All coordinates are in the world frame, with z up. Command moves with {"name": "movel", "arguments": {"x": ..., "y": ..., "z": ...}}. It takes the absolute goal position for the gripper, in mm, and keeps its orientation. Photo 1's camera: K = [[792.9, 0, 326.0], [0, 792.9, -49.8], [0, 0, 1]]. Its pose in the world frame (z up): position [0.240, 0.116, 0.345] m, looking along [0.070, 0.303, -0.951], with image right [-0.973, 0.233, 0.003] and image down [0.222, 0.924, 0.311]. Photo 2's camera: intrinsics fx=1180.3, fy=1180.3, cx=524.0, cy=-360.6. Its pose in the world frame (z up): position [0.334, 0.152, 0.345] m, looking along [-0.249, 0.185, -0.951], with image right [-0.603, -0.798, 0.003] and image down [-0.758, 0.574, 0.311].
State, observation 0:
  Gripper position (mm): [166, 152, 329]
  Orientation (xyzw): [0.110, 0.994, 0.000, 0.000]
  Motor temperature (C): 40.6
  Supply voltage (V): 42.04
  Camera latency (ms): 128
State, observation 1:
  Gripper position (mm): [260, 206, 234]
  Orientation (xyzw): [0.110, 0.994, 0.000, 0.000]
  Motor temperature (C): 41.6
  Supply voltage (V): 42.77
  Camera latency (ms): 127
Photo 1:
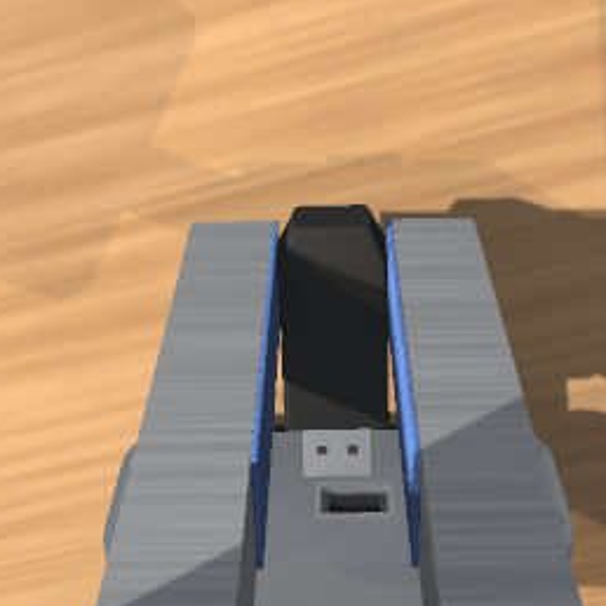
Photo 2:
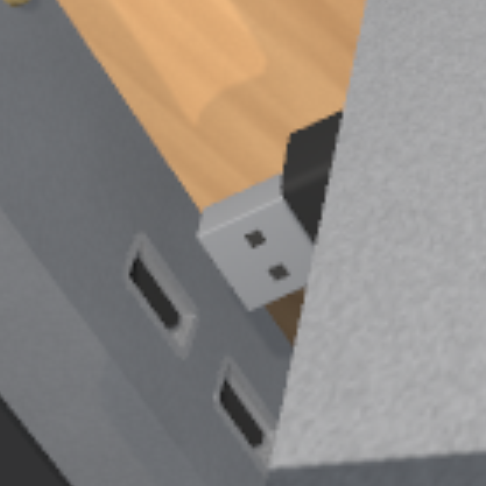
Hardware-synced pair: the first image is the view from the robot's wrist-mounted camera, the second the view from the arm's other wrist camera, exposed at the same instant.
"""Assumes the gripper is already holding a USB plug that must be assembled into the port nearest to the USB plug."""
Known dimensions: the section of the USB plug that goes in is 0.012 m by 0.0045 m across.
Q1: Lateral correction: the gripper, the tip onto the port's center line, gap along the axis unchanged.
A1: {"name": "movel", "arguments": {"x": 257, "y": 207, "z": 232}}

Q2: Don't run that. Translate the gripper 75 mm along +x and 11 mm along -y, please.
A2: {"name": "movel", "arguments": {"x": 335, "y": 195, "z": 234}}
